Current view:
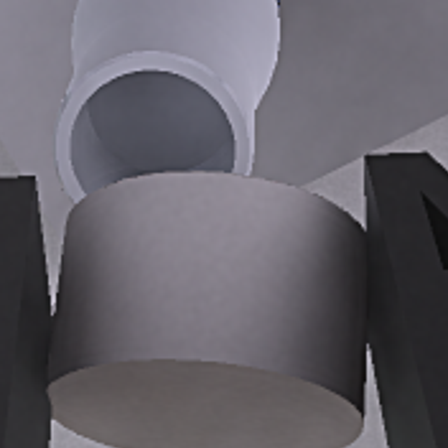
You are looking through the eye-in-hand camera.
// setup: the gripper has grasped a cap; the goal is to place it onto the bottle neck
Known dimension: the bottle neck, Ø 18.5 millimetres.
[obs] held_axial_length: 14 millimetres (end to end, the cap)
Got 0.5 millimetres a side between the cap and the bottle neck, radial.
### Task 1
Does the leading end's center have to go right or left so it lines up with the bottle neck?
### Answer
left

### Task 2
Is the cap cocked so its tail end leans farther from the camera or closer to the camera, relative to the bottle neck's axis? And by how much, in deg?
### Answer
farther, 45°

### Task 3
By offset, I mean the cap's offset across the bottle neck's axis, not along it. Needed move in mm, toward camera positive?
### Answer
-0.9 mm

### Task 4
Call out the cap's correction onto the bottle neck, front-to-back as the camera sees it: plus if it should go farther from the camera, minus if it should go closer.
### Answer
+0.9 mm

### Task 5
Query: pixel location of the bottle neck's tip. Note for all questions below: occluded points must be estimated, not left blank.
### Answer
(152, 150)

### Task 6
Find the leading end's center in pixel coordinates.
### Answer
(218, 238)

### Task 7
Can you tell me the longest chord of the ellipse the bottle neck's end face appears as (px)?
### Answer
202 px

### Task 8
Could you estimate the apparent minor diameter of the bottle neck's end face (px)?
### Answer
191 px

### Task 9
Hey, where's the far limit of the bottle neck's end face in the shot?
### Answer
(140, 243)

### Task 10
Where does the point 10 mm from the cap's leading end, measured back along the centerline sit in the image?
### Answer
(207, 359)

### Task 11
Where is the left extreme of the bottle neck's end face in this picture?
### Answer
(52, 136)

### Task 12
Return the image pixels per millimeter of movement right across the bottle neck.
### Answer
11.0

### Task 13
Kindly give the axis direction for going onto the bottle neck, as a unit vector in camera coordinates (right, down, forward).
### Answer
[0.03, -0.32, 0.95]

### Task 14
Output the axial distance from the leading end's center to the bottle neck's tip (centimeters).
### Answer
2.24 cm

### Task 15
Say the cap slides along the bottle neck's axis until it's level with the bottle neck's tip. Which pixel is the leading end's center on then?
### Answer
(224, 150)
